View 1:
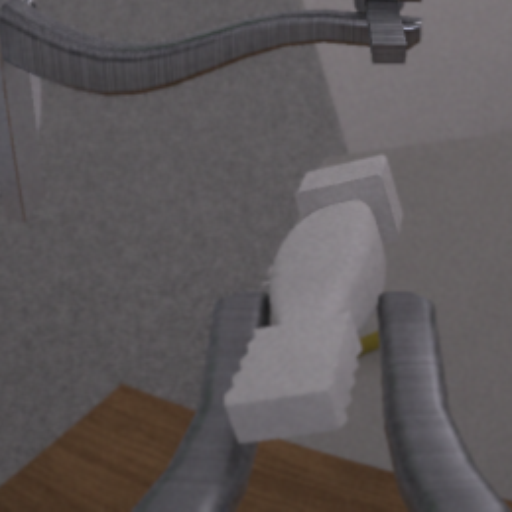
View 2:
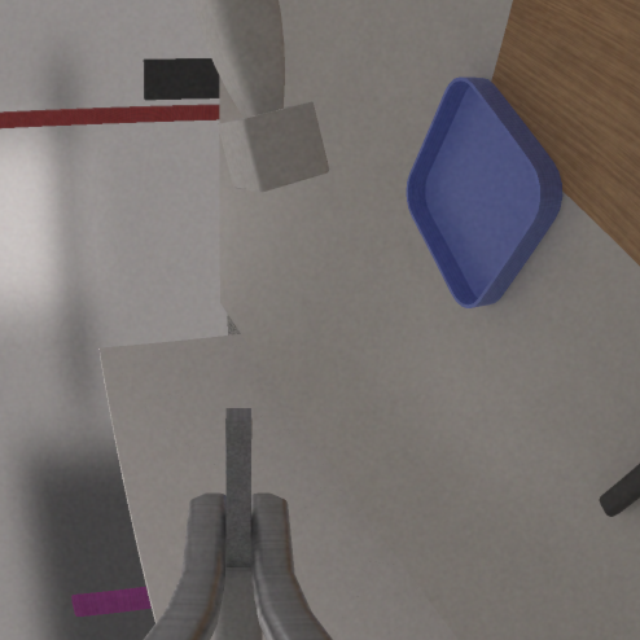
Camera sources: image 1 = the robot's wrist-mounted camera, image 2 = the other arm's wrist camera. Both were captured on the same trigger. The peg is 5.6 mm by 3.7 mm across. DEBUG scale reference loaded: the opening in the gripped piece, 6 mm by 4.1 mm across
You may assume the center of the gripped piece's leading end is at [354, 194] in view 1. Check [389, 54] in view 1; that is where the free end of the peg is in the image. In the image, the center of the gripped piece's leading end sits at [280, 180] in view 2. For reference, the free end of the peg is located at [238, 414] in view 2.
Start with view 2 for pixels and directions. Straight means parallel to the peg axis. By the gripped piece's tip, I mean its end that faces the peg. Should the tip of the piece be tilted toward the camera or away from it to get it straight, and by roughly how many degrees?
Toward the camera, 9°
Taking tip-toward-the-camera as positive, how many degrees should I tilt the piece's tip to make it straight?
9 degrees
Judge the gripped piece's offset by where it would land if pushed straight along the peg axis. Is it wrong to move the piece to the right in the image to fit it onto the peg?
Yes
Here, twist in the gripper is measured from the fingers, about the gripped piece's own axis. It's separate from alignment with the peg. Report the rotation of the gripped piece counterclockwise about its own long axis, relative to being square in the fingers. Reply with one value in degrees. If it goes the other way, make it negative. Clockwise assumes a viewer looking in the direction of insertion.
16
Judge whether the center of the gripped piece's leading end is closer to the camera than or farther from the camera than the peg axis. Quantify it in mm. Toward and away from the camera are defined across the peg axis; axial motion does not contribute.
Closer, 6.8 mm
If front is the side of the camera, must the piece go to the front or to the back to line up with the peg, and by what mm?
To the back, 6.8 mm.
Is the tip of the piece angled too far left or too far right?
Too far right
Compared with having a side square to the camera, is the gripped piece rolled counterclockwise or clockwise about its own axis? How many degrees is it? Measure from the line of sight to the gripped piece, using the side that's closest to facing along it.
Counterclockwise, 20°
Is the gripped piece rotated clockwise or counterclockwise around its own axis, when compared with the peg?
Counterclockwise
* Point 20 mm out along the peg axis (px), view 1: [399, 113]
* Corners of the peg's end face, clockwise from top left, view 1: [372, 44], [406, 43], [405, 63], [372, 64]
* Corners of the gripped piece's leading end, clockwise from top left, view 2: [232, 188], [296, 170], [332, 171], [260, 193]
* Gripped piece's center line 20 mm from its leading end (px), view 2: [241, 29]
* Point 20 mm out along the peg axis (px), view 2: [239, 277]
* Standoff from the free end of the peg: 33.3 mm
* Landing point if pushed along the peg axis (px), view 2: [277, 430]
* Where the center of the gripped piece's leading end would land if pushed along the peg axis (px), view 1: [346, 82]
